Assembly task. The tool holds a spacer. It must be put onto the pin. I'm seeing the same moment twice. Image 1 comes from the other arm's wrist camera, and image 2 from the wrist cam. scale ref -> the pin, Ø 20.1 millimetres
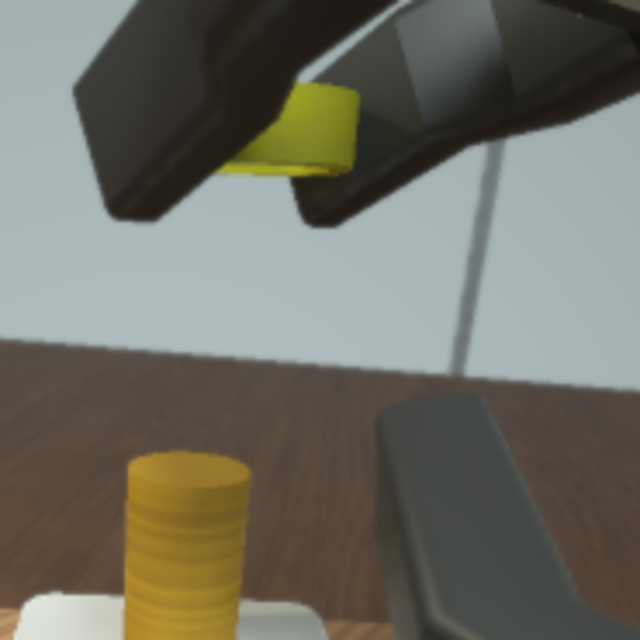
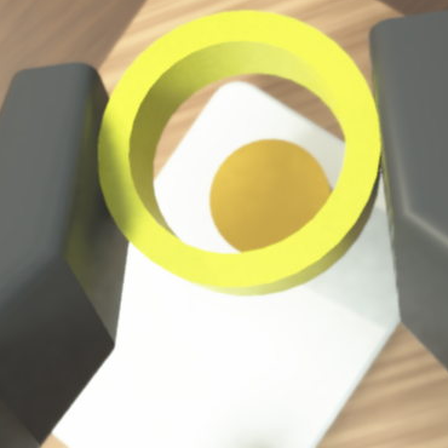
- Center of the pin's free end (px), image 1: (189, 468)
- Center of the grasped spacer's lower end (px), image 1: (251, 169)
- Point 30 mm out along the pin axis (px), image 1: (201, 275)
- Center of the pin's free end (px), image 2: (268, 198)
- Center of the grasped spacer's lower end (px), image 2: (249, 166)
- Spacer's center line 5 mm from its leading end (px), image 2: (242, 155)
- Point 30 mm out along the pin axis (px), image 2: (233, 159)
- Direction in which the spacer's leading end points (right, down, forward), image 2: [0.18, 0.23, 0.96]
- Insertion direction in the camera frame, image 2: [0.20, 0.18, 0.96]
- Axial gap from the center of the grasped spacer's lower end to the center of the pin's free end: 45 mm
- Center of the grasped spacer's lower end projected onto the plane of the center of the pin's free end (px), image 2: (297, 222)
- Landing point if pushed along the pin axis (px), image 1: (227, 471)

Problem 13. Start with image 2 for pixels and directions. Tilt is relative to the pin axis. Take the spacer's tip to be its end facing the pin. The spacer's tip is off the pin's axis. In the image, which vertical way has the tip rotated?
Down

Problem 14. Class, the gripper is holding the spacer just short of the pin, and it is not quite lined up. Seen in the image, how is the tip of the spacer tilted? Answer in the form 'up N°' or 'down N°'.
down 2.7°

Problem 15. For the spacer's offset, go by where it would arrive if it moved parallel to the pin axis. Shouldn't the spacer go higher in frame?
Yes

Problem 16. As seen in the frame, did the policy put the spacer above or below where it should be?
Below

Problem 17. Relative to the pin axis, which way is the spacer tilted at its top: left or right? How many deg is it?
Right, 0.7°

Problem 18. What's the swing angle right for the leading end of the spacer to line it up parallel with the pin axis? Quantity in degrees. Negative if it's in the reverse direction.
+0.7

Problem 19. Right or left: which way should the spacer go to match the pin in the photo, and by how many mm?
Left, 5 mm
